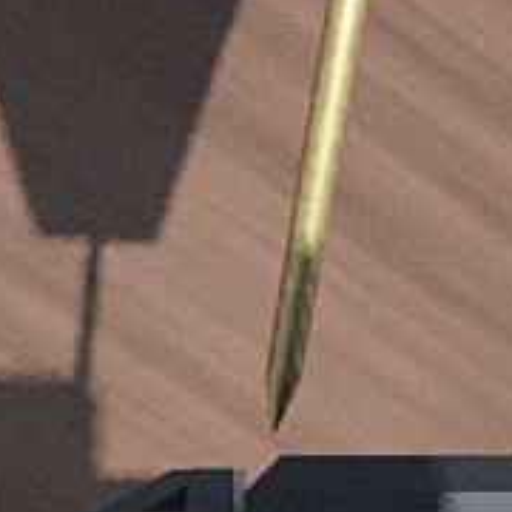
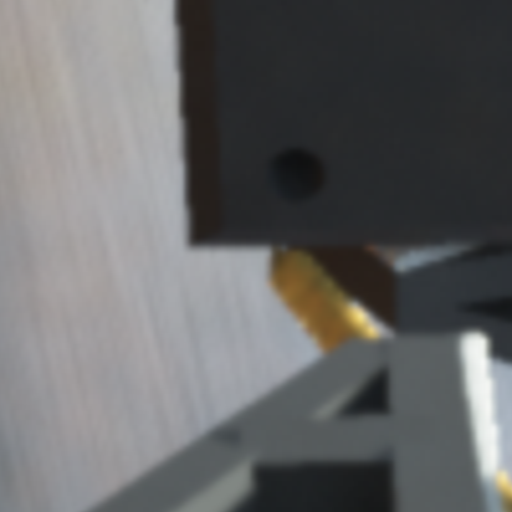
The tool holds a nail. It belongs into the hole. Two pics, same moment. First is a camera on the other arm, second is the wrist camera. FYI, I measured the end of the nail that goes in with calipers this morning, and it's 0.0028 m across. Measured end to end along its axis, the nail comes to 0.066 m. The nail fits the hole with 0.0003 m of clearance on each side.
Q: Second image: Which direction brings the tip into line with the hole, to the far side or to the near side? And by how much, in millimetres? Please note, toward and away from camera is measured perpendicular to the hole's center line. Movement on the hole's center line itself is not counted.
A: Near side, 3.7 mm
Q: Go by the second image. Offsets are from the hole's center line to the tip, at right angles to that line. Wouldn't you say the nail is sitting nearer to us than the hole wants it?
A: No
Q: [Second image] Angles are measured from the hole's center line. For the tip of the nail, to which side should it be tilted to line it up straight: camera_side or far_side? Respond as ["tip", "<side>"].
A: ["tip", "camera_side"]
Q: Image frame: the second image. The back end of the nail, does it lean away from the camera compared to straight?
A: No
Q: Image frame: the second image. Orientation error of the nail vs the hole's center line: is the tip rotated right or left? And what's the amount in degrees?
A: Left, 15 deg
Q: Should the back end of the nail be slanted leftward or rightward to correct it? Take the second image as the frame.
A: It should be slanted leftward.
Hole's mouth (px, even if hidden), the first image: (321, 462)
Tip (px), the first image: (273, 431)
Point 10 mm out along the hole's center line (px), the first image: (321, 330)
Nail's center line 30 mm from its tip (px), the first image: (344, 21)
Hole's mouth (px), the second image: (295, 175)
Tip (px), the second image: (273, 252)
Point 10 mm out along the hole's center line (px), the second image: (293, 257)
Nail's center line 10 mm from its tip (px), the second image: (320, 308)
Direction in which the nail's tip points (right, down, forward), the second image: [-0.26, -0.36, 0.90]
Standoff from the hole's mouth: 2.4 mm
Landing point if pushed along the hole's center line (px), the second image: (274, 232)
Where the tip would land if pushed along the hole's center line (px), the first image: (273, 462)
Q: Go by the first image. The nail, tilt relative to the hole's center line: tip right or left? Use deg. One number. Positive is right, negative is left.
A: -10
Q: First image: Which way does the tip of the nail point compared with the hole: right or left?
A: Left
